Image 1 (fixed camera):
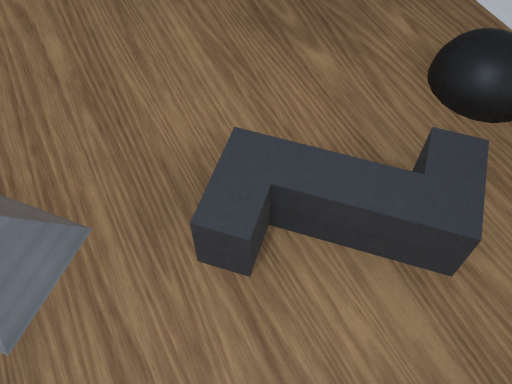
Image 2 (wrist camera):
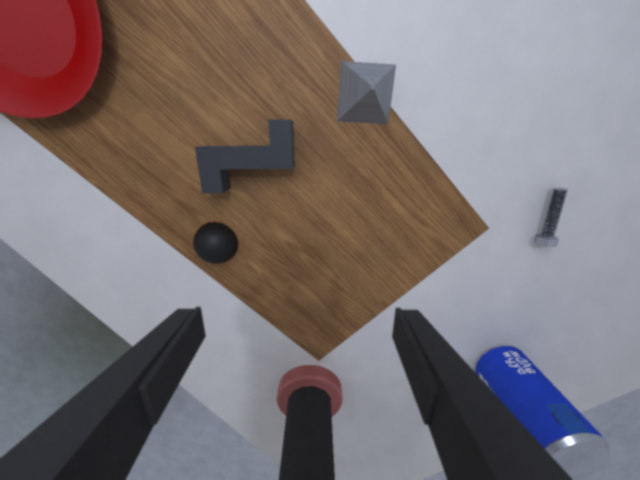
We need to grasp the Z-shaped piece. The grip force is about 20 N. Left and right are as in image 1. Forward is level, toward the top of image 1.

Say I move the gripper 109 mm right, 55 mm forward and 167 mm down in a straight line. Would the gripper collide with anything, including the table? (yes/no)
no
